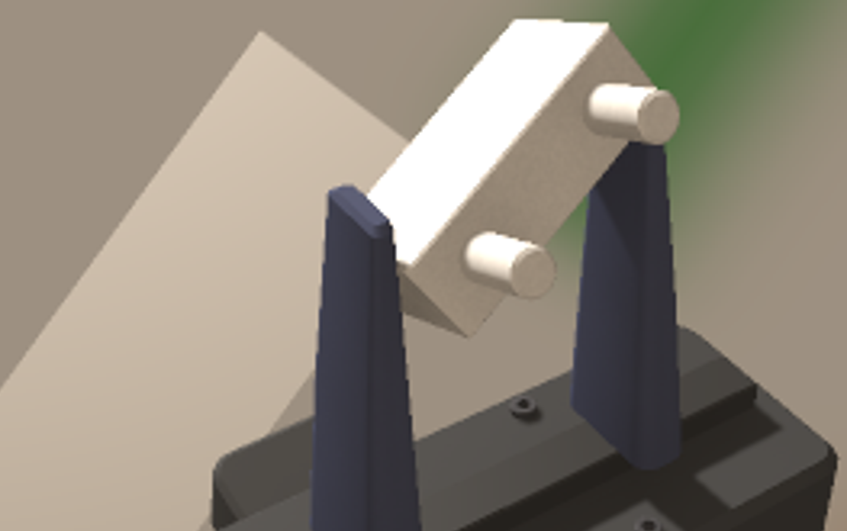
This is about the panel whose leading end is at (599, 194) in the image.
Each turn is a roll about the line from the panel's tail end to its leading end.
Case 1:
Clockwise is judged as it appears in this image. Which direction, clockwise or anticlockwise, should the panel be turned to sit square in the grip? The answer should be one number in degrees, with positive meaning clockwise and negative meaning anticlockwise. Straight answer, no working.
30
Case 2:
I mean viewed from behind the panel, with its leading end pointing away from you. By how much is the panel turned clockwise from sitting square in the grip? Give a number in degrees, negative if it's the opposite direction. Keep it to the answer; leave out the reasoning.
30
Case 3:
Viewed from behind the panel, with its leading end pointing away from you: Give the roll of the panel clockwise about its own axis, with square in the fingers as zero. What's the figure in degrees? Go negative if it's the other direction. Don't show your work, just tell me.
30
